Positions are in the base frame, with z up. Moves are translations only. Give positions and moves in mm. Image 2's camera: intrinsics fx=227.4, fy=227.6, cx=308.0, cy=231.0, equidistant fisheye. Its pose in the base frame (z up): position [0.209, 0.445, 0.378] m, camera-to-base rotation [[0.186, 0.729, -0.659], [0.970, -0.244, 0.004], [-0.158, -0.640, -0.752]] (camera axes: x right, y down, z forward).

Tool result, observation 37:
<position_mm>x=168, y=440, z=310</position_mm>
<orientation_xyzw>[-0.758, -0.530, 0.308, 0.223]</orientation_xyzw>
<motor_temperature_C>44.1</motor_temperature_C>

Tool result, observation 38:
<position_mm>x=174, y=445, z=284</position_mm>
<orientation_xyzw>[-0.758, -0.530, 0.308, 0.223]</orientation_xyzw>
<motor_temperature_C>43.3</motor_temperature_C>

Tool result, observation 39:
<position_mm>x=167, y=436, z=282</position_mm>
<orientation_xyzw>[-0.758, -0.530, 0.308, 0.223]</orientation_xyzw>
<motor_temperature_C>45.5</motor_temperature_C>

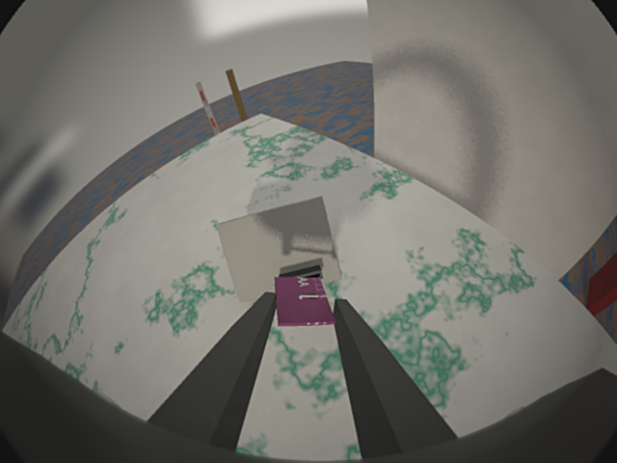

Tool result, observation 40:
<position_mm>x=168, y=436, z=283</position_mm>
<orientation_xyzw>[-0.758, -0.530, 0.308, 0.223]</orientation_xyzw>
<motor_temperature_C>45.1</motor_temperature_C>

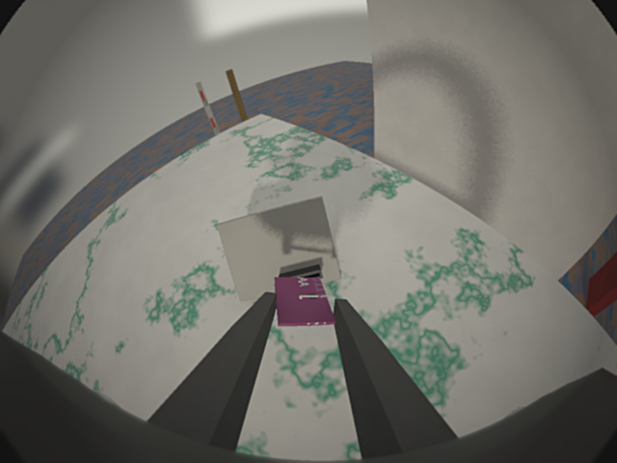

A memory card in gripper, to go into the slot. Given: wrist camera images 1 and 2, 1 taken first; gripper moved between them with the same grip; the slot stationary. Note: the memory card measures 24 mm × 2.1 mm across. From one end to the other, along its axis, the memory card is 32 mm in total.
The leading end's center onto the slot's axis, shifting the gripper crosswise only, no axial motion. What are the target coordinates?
x=172, y=436, z=279
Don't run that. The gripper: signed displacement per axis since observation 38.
x=-6, y=-9, z=-1
